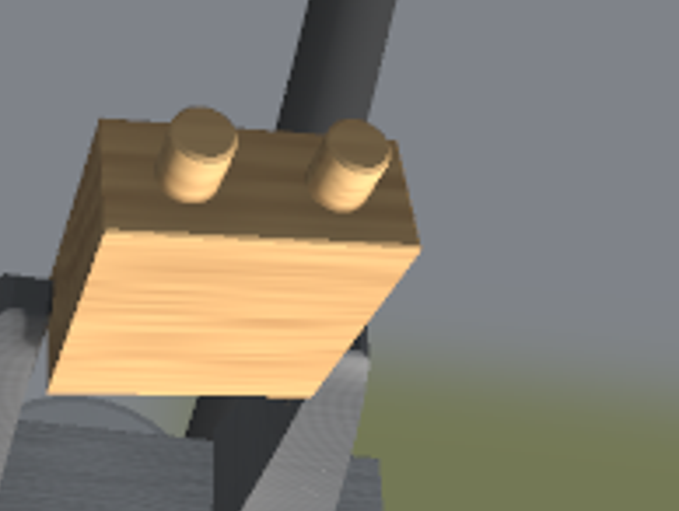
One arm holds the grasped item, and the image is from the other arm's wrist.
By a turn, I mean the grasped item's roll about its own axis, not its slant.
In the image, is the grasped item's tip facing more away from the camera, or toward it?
toward
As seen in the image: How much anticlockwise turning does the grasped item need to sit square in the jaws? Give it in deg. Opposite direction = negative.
-6
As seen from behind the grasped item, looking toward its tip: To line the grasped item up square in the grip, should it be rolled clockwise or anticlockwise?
anticlockwise
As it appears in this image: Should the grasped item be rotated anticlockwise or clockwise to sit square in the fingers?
clockwise
